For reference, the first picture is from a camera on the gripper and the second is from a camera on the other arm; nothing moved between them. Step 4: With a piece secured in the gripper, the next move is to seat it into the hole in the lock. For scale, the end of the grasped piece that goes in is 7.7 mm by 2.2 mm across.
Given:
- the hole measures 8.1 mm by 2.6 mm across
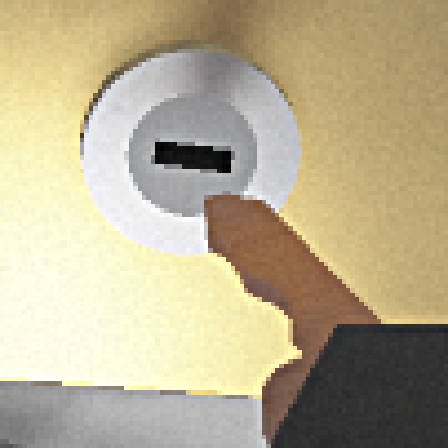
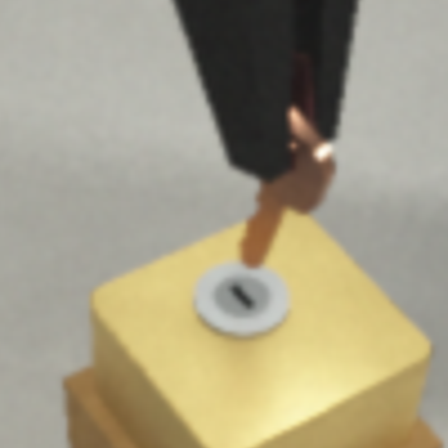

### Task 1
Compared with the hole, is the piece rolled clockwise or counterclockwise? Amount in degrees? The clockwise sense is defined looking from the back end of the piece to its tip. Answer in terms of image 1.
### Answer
counterclockwise, 13.0°

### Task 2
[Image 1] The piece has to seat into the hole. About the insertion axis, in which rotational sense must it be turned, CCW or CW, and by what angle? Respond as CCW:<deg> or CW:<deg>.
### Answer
CW:13.0

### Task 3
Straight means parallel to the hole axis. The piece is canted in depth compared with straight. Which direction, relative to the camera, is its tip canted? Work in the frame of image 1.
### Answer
Toward the camera

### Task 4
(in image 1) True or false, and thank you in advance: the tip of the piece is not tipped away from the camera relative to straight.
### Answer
True

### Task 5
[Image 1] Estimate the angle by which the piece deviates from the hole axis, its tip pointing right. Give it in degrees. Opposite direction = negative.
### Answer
-13.6

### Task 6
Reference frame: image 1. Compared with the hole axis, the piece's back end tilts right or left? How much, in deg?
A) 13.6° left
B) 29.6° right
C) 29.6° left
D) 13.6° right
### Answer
D
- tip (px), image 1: (215, 205)
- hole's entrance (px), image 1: (193, 156)
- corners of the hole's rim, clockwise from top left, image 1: (156, 140), (233, 149), (229, 173), (152, 163)
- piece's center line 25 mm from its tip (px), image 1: (327, 327)
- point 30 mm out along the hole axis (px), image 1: (234, 288)
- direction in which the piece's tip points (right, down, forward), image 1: [-0.48, -0.51, 0.71]
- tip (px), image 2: (246, 262)
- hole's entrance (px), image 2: (242, 296)
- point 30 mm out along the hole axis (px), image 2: (248, 203)
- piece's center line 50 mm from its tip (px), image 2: (297, 130)
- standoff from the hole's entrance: 12.2 mm
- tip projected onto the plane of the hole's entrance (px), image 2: (243, 298)
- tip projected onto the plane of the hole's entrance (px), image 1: (199, 157)

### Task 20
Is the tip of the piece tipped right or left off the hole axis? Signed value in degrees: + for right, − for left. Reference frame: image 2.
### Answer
-9.3

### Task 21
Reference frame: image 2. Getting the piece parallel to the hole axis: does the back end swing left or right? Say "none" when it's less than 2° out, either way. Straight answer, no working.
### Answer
left

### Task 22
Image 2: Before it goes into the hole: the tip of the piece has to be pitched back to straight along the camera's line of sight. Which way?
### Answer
Toward the lens
